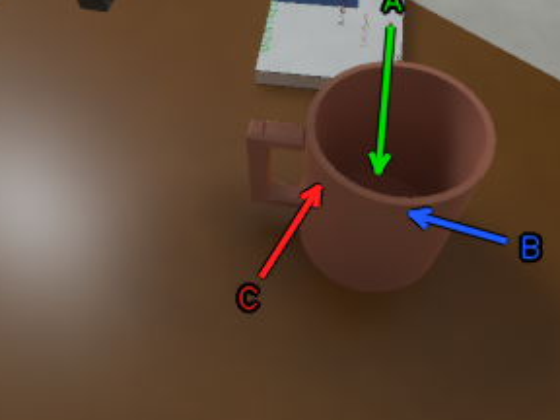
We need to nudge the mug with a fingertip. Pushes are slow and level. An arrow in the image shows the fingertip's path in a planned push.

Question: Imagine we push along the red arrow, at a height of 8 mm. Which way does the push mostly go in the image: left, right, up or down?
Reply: up

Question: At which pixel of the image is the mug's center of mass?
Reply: (368, 190)

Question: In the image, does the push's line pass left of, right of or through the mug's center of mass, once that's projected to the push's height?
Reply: Left of it

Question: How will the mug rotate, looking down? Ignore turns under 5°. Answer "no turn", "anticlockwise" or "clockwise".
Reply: clockwise
